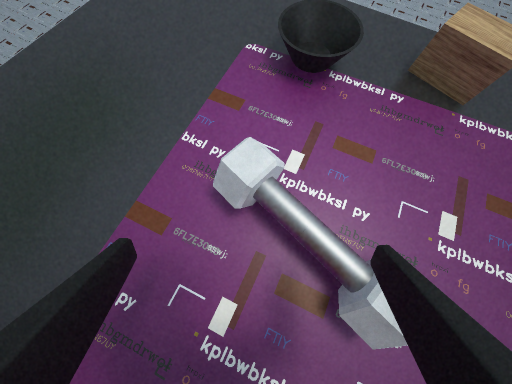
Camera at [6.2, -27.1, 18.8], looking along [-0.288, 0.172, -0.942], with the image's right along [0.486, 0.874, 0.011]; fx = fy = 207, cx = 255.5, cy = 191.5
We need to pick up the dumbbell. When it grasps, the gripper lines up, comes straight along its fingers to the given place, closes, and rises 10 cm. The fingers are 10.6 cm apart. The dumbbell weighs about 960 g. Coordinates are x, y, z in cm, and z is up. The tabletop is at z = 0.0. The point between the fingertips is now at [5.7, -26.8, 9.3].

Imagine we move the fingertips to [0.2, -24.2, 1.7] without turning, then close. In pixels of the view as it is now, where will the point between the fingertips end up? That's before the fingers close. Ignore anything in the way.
[249, 186]

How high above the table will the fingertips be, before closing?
1.7 cm

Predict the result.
A finger hits the dumbbell on the way in.
